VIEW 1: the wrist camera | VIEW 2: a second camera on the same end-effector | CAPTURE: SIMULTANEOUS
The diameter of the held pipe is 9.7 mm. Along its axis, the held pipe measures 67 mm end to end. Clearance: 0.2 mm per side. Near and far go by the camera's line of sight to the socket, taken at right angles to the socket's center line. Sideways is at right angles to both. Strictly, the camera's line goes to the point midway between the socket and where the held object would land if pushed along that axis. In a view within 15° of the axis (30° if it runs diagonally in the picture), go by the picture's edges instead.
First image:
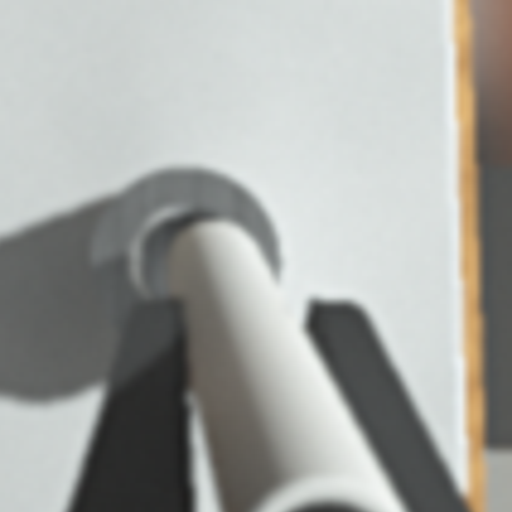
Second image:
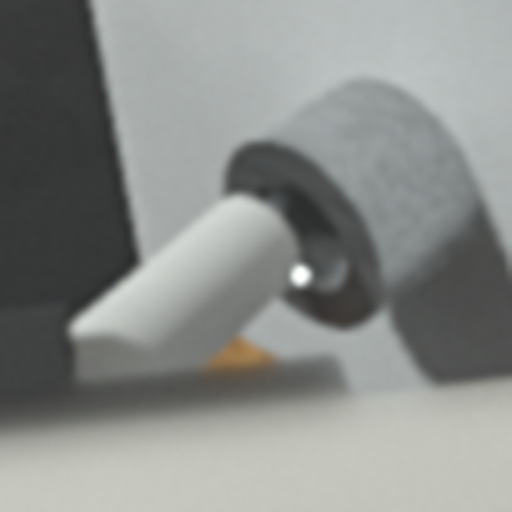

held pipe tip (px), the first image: [213, 268]
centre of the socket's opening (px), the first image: [185, 261]
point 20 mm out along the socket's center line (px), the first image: [185, 266]
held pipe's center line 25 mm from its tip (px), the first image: [240, 339]
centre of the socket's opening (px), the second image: [298, 235]
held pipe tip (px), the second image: [254, 244]
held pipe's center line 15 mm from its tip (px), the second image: [161, 326]
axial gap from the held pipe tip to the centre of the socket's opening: 6 mm
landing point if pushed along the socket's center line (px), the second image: [299, 212]
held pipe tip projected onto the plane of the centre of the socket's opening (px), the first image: [212, 267]

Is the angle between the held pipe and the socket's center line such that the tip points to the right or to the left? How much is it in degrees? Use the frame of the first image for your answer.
4.0° left

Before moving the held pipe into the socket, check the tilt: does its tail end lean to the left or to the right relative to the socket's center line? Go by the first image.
right

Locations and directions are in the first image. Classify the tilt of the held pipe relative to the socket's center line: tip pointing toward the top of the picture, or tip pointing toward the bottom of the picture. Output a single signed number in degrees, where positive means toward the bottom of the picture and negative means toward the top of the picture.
-11.7

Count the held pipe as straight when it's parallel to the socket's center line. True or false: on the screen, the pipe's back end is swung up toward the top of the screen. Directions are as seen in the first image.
False

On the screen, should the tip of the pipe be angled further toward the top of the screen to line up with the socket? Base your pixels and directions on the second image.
No

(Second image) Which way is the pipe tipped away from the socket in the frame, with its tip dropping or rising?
rising
